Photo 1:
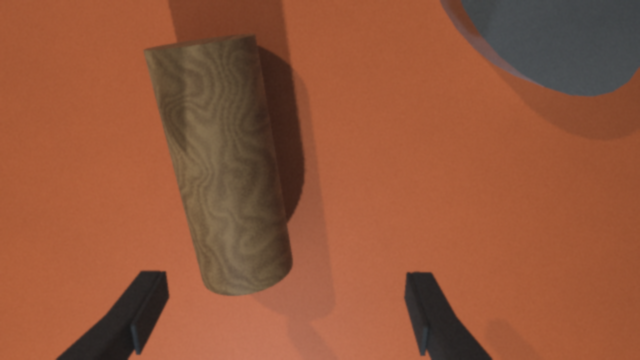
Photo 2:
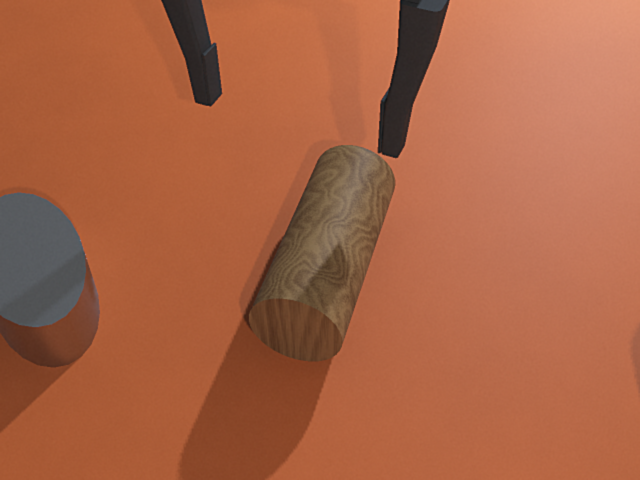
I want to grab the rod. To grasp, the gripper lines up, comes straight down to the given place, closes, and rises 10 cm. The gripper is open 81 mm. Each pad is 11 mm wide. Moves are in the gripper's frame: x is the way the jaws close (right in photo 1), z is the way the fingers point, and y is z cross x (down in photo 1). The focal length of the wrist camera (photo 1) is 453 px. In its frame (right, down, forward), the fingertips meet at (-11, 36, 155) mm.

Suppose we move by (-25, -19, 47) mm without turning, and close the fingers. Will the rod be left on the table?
No.

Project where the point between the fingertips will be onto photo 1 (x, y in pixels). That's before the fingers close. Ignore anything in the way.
(234, 180)

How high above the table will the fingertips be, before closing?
17 mm
